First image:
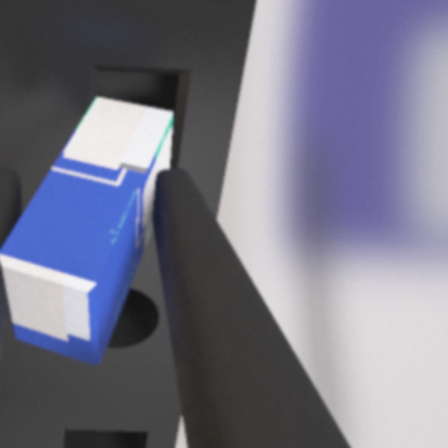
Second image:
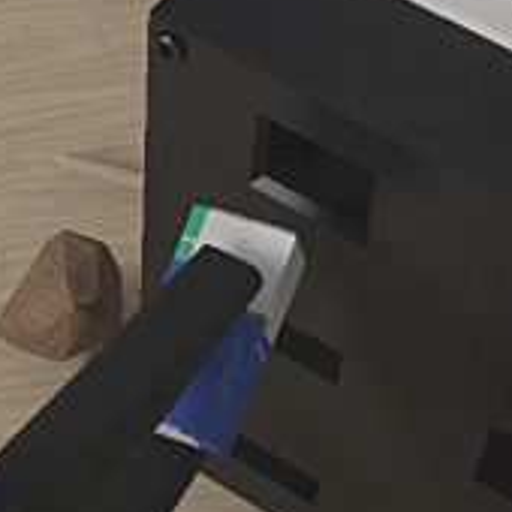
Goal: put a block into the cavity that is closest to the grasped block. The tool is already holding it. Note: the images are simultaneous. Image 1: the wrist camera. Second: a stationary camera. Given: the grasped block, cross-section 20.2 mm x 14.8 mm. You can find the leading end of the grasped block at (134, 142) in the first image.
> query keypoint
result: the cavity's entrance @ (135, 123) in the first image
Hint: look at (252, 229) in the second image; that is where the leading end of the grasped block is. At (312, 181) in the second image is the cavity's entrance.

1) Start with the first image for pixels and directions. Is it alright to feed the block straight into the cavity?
No. Swing the block's tail end 23.0° to the right and 7.6° nearer to the camera, pivoting on its tip. Roll it 2.7° clockwise, as seen from its tail end. Move the block 3.7 mm further from the camera. Then push it straight in.
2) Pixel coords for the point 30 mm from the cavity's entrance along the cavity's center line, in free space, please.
(148, 202)
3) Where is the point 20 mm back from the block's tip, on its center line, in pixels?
(99, 214)
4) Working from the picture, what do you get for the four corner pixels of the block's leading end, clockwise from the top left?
(103, 99), (168, 112), (164, 183), (104, 169)
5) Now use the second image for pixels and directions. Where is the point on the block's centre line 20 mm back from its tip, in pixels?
(213, 326)
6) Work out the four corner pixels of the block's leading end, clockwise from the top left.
(202, 203), (293, 232), (302, 254), (213, 226)
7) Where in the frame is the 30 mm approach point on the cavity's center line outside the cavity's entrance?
(222, 287)
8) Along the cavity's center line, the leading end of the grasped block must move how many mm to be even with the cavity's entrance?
14.8 mm
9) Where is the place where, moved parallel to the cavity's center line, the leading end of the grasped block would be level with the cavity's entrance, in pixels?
(295, 178)
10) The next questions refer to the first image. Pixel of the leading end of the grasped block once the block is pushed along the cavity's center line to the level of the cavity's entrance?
(129, 109)
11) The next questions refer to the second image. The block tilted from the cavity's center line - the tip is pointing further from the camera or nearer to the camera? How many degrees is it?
16.2° nearer
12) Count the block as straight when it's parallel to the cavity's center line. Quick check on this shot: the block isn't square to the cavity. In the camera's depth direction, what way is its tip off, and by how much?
Toward the camera, 16.2°
